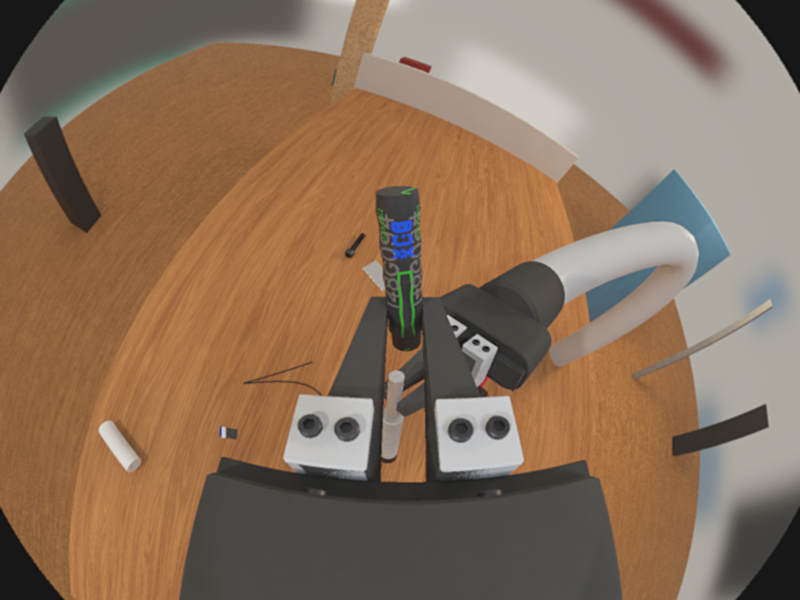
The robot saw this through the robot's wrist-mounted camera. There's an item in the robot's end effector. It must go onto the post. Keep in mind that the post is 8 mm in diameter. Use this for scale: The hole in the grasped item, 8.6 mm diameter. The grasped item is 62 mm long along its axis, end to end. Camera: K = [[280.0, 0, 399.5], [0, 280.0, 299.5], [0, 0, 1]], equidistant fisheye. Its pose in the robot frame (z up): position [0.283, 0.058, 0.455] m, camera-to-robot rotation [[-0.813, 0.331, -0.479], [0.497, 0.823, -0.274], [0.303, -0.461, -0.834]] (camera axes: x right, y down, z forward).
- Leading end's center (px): (406,341)
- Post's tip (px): (396,376)
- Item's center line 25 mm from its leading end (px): (403,291)
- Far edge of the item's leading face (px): (407,331)
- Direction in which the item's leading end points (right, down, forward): [0.06, 0.81, 0.59]
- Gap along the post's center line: 31.4 mm
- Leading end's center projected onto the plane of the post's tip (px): (400,387)
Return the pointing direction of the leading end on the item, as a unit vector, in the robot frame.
[-0.06, 0.53, -0.84]
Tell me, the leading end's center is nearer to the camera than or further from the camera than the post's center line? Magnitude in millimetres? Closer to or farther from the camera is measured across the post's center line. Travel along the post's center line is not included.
6.5 mm nearer
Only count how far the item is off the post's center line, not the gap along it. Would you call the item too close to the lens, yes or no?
Yes
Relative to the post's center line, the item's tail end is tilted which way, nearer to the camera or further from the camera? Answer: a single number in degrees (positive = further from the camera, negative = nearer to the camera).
-2
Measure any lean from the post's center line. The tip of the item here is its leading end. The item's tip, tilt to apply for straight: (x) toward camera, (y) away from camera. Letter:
x
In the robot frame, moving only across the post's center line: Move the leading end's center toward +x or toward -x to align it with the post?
-x
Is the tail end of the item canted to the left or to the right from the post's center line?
Left
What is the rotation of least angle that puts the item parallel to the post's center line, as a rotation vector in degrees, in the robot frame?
[-4, -6, -4]
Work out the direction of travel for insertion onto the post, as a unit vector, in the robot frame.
[0.06, 0.48, -0.88]
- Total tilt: 8°
